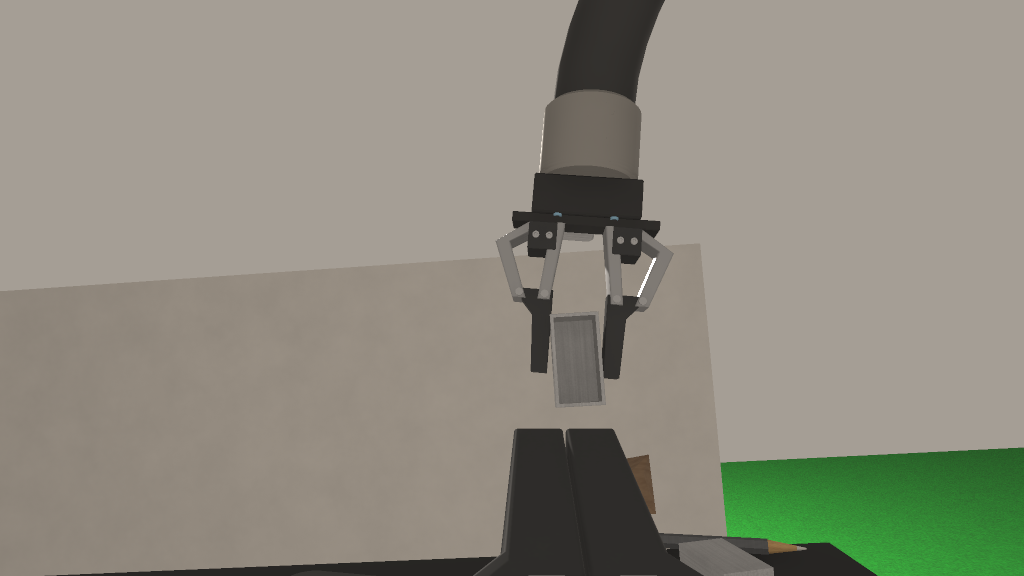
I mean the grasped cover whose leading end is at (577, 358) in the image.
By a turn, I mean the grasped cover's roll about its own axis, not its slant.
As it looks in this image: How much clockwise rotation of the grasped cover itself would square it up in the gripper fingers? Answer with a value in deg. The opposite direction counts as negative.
8
